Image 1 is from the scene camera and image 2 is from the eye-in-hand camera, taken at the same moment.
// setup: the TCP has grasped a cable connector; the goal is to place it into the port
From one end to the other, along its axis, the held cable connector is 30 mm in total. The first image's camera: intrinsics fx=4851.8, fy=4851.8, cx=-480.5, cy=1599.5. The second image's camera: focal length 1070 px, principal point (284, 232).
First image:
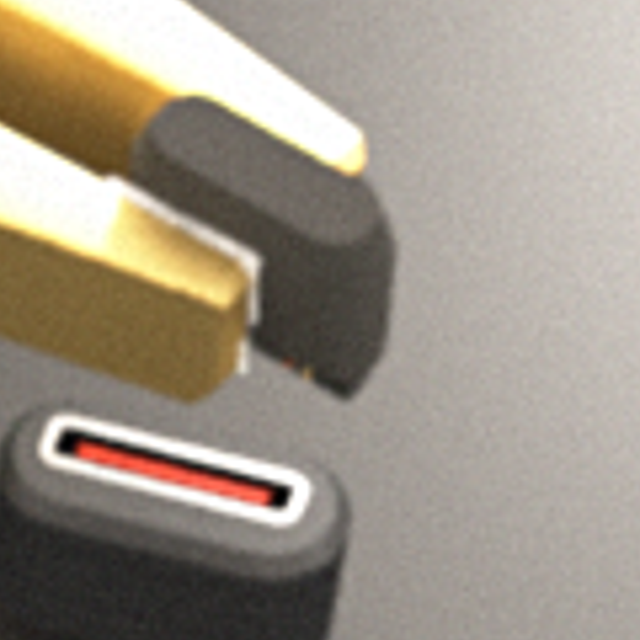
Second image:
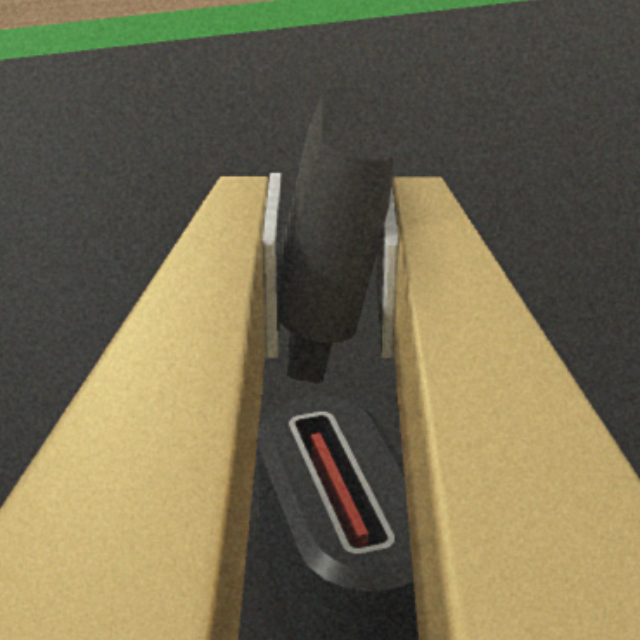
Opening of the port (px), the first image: (173, 469)
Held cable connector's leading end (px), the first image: (255, 329)
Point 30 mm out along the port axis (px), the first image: (200, 275)
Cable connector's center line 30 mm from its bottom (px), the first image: (265, 168)
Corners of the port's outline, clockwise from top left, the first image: (60, 421), (300, 483), (287, 517), (46, 455)
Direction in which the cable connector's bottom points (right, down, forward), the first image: [0.11, 0.31, 0.95]
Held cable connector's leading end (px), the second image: (306, 327)
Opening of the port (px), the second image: (338, 476)
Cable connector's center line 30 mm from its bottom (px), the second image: (356, 122)
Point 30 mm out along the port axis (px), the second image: (339, 294)
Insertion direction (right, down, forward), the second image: [0.02, 0.88, 0.47]
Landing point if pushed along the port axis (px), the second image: (307, 452)
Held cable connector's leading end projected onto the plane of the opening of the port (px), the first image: (234, 466)
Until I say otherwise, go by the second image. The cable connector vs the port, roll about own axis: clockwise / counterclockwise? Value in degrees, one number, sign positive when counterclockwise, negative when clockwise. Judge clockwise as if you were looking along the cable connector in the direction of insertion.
-18
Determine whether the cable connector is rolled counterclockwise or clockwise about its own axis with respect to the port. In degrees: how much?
Clockwise, 18°
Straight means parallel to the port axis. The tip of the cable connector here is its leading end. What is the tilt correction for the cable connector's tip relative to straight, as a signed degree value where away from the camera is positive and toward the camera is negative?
+3°
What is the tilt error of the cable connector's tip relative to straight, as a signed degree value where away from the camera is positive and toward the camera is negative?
-3°
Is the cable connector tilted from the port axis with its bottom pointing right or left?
Left
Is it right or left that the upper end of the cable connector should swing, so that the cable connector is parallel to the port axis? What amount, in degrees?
Left, 12°
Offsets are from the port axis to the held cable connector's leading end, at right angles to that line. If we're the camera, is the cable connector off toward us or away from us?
away from us
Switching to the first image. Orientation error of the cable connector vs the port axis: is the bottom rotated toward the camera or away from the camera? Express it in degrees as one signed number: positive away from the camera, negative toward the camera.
12
